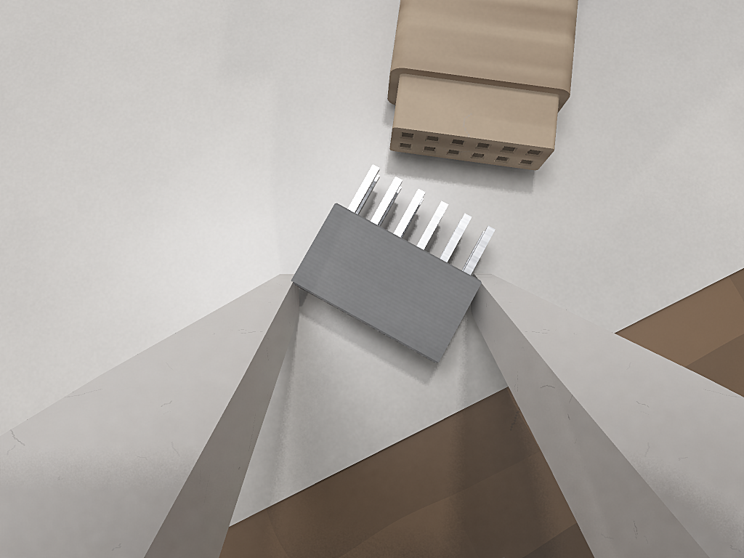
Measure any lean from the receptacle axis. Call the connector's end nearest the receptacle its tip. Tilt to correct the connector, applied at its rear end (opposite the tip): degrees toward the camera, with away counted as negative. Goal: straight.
2°

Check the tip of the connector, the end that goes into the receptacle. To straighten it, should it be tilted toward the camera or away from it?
Away from it

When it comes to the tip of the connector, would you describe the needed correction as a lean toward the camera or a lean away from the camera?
Away

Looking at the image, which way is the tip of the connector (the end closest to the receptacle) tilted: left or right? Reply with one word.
right

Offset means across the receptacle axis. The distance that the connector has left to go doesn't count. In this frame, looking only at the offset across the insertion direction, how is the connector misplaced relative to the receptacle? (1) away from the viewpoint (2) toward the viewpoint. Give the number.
2

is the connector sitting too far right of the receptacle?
no

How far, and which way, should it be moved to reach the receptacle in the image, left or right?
6 mm right
